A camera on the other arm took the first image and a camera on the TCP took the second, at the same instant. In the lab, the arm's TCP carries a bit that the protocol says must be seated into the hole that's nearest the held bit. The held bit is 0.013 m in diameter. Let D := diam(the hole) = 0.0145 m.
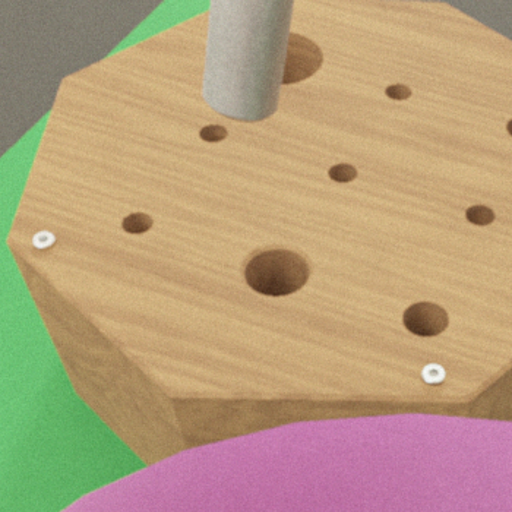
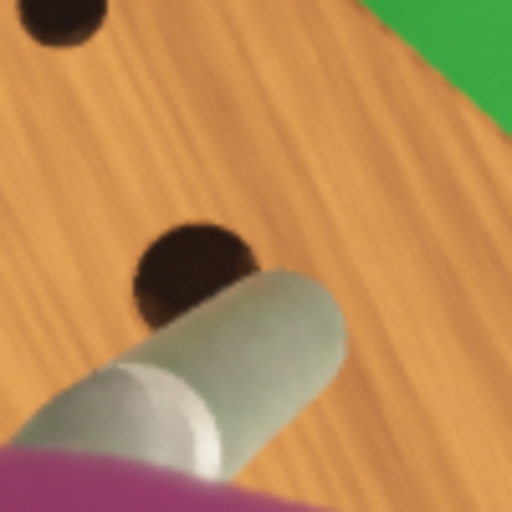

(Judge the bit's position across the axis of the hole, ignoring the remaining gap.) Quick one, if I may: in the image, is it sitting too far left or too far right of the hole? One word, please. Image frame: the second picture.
right
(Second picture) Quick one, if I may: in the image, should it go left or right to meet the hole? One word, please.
left
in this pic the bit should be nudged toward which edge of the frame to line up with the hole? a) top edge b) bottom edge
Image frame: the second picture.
b
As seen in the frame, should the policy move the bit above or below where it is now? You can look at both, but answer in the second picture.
Below
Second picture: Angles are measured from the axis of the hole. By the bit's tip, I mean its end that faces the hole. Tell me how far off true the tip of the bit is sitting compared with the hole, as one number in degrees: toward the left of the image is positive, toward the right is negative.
-15°
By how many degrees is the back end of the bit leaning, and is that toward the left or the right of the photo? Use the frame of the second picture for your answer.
15°, toward the left.
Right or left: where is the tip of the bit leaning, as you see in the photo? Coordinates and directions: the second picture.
right
